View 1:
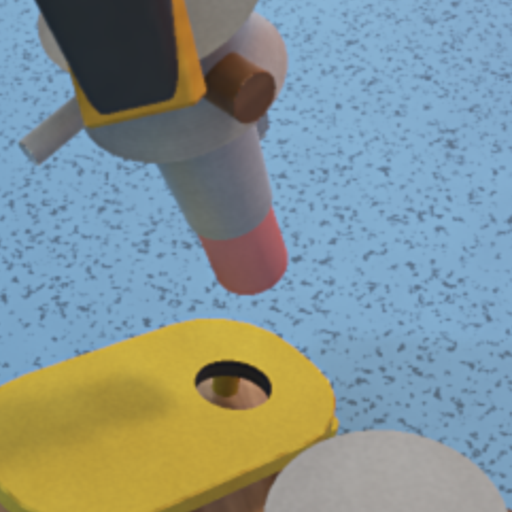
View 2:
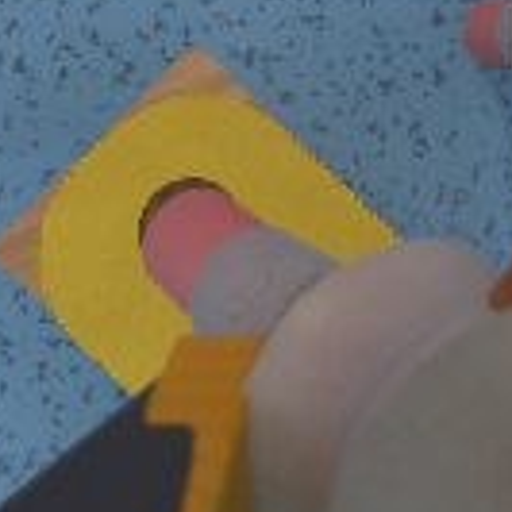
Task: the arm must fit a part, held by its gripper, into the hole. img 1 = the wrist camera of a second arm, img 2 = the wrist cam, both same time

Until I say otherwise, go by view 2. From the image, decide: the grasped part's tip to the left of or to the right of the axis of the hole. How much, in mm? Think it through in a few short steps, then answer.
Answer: Tip at (192, 238), hole at (190, 228)
Gap along the axis ≈ 23.4 mm
Pushed straight in, it lands at (190, 228)
Its miss has a component of 0.6 px right
Scale that way ≈ 7.96 px/mm
Offset = 0.6 / 7.96 = 0.1 mm
=> 0.1 mm right
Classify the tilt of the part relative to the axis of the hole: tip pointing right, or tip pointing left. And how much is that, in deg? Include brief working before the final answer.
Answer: Tip at (192, 238)
50 mm back along its center line: (477, 484)
If it were straight, that would be at (198, 284)
The difference has a component of 296.5 px right
At about 15.37 px/mm, that's 296.5 / 15.37 = 19.3 mm
Its back end leans asin(19.3 / 50) = 23° that way, so its tip points left
=> 23° left
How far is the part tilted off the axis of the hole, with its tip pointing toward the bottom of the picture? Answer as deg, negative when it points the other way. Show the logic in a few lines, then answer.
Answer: Tip at (192, 238)
50 mm back along its center line: (477, 484)
If it were straight, that would be at (198, 284)
The difference has a component of 232.5 px toward the bottom of the picture
At about 16.37 px/mm, that's 232.5 / 16.37 = 14.2 mm
Its back end leans asin(14.2 / 50) = 16° that way, so its tip points toward the top of the picture
=> -16
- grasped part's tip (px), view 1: (252, 266)
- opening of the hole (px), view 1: (233, 384)
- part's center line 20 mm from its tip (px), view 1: (219, 180)
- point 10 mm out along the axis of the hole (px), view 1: (241, 336)
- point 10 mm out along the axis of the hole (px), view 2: (190, 232)
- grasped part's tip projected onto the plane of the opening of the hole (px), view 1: (233, 384)
